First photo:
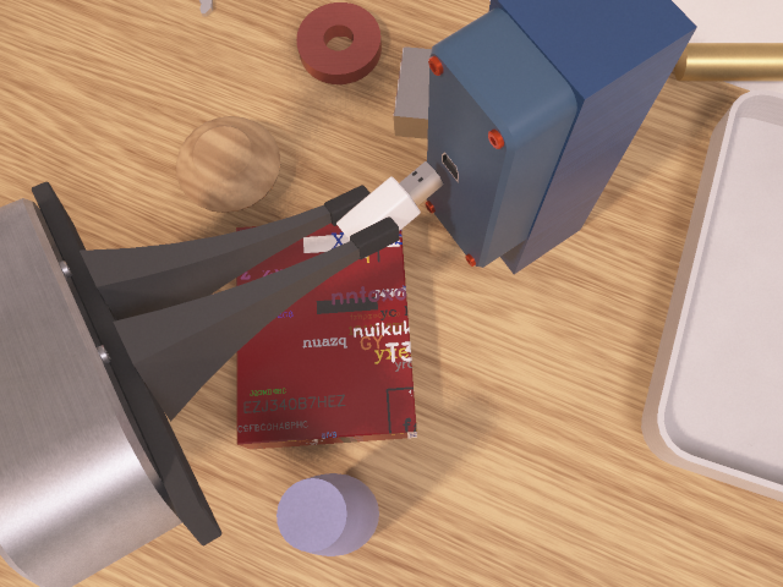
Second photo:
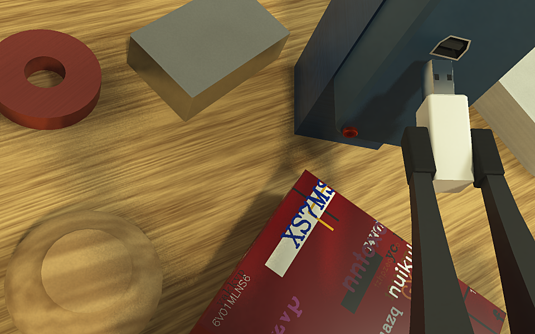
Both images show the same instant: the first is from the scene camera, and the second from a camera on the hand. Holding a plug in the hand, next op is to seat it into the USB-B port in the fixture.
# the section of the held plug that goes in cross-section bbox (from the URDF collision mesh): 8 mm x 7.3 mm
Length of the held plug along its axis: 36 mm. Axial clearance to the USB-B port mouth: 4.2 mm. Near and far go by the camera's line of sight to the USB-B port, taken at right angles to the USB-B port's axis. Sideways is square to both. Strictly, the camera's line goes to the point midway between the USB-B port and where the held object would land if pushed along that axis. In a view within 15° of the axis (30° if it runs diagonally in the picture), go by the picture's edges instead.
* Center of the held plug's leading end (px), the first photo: [434, 171]
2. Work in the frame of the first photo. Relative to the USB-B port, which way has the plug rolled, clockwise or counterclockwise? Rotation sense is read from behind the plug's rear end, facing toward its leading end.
Counterclockwise
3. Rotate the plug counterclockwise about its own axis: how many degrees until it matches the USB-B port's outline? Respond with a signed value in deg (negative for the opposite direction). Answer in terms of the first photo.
-16.2
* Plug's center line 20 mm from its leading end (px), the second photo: [442, 130]
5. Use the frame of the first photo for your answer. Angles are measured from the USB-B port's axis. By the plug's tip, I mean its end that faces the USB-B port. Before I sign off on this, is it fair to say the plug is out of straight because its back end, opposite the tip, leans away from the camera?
Yes
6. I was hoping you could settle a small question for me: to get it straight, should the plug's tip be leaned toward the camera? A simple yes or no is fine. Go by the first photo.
No
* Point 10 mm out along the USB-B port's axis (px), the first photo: [425, 182]
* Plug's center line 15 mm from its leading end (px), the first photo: [399, 200]
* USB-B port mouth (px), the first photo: [450, 166]
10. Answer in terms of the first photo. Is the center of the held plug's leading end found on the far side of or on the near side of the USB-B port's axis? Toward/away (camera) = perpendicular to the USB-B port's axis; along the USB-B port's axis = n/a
Far side
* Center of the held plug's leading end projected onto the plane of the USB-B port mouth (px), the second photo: [435, 53]
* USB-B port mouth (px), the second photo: [452, 47]
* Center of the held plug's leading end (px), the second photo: [437, 65]
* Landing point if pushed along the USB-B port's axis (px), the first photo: [444, 164]
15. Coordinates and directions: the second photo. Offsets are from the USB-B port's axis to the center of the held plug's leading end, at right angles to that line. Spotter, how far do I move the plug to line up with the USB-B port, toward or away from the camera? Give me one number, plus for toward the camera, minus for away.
+1 mm
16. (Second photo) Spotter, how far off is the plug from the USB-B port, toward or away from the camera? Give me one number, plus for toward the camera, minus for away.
-1 mm
